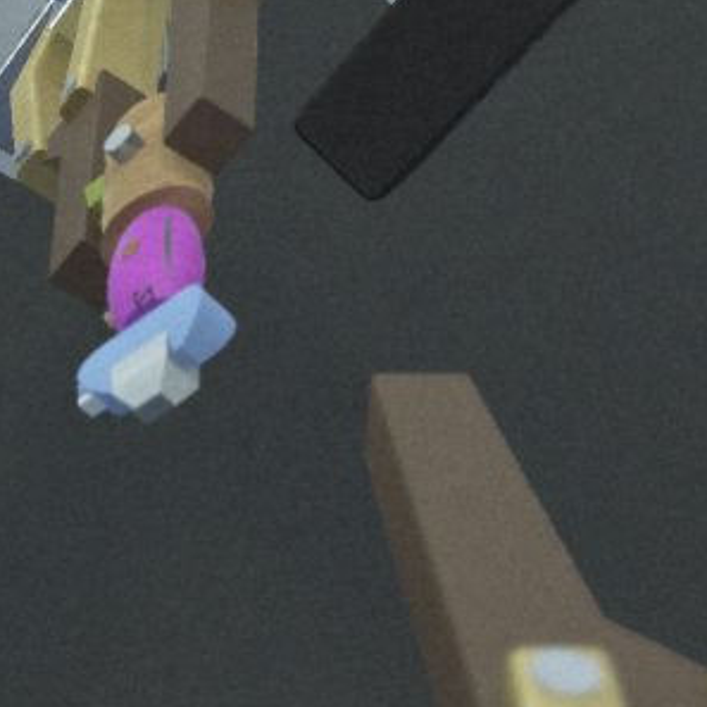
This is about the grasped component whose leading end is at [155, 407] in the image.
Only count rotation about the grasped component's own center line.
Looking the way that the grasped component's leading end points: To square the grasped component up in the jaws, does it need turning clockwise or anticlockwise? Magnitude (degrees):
13.9° clockwise
